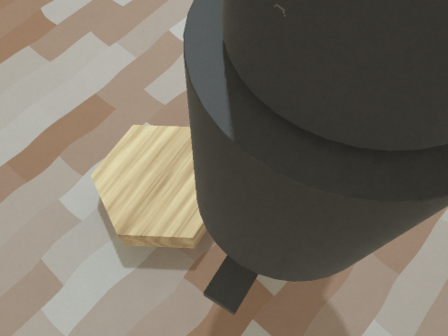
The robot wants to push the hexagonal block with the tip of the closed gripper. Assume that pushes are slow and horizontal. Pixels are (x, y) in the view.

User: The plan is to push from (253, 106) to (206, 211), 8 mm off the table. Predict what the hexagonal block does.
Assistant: It slides, and turns clockwise by about 35° (seen from above).

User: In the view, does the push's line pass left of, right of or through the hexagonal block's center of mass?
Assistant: Right of it

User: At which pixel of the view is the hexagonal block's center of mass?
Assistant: (163, 185)

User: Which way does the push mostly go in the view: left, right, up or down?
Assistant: down
